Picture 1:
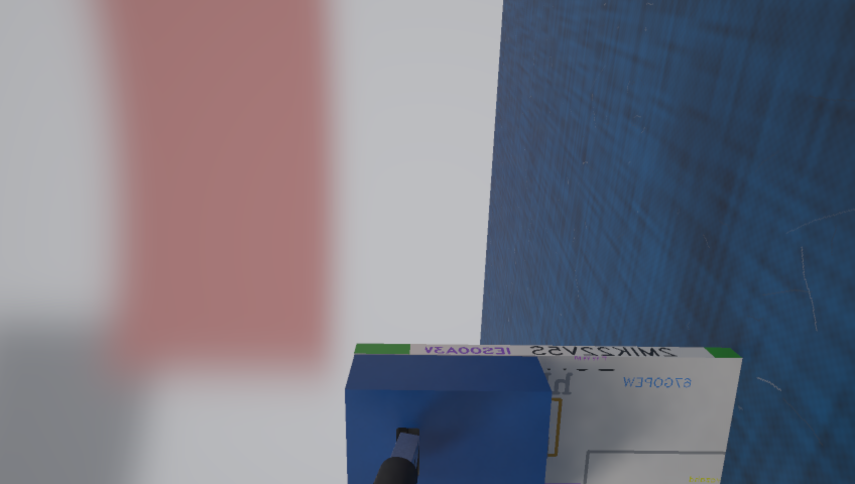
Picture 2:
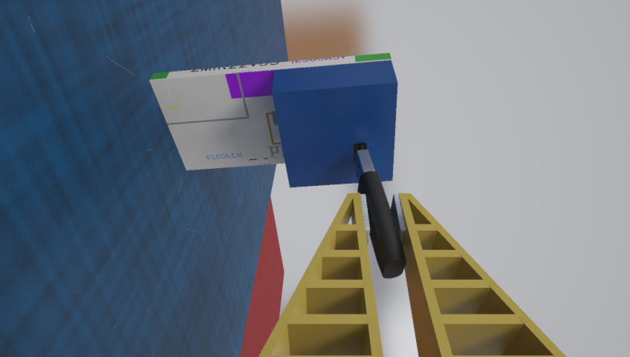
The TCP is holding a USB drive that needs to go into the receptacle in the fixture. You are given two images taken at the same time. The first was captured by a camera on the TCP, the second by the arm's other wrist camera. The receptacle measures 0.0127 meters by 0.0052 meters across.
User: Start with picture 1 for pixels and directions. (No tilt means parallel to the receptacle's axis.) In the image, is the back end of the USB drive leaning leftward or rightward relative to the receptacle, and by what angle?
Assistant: Leftward, 8°

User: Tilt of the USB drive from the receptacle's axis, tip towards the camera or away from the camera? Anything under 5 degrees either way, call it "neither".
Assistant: Away

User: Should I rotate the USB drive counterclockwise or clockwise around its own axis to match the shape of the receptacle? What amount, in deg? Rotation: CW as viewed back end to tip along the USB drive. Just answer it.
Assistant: 5 degrees counterclockwise
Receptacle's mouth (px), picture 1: (407, 452)
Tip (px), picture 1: (407, 459)
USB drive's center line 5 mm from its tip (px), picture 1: (403, 471)
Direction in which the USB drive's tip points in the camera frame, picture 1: [0.14, -0.12, 0.98]
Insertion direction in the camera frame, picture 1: [0.00, -0.26, 0.96]
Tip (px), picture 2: (360, 159)
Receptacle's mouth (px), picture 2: (360, 155)
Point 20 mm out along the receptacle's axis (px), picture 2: (364, 189)
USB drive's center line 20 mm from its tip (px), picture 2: (372, 198)
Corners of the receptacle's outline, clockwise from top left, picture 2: (353, 143), (366, 142), (366, 166), (354, 167)
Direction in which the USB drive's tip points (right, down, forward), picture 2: [-0.15, -0.76, 0.63]
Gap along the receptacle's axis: 2.5 mm
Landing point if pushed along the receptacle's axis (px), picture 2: (360, 155)
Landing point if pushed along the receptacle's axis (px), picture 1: (407, 451)
